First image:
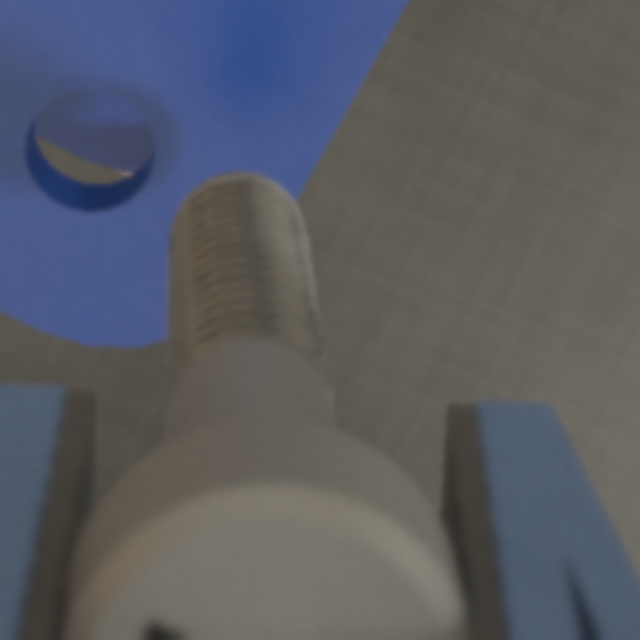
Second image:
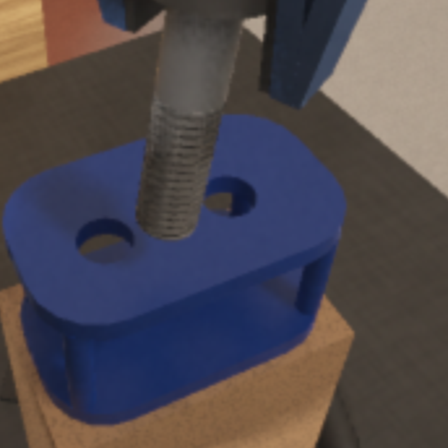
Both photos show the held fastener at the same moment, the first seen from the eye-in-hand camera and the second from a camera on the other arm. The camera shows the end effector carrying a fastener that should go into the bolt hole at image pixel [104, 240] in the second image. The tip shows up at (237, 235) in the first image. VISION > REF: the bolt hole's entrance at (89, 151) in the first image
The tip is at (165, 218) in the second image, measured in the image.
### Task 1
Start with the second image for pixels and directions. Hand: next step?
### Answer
Tilt the fastener's tail end 6° left, pivoting on its tip. Move the fastener 10.0 mm left and 7.1 mm away from the camera. Then slide it straight in.
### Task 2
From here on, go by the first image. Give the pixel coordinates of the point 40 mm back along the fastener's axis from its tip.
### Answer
(260, 584)
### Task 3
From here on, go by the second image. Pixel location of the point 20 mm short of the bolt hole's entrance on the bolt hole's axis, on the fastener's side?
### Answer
(101, 158)
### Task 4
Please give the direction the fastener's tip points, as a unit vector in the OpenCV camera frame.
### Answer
[-0.07, 0.75, 0.66]
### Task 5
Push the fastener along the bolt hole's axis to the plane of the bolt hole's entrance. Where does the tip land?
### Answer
(163, 273)
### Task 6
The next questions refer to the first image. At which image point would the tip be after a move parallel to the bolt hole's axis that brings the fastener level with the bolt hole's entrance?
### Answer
(244, 146)
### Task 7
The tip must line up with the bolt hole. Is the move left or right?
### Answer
left
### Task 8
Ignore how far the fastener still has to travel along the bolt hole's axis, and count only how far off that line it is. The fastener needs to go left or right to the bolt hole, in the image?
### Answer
Left
